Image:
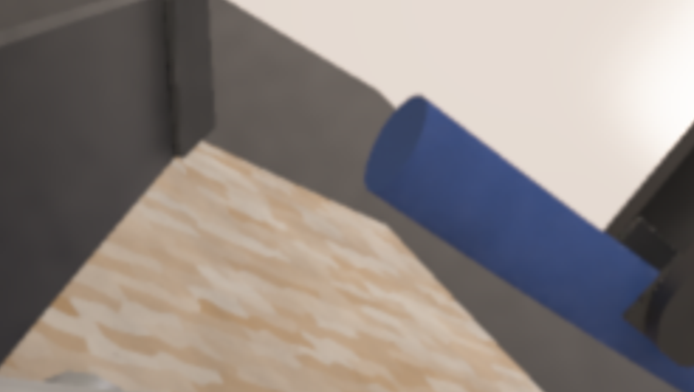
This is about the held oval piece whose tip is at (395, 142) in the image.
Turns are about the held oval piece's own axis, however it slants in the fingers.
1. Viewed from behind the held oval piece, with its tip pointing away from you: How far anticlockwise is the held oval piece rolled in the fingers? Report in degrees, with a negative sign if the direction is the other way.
-30
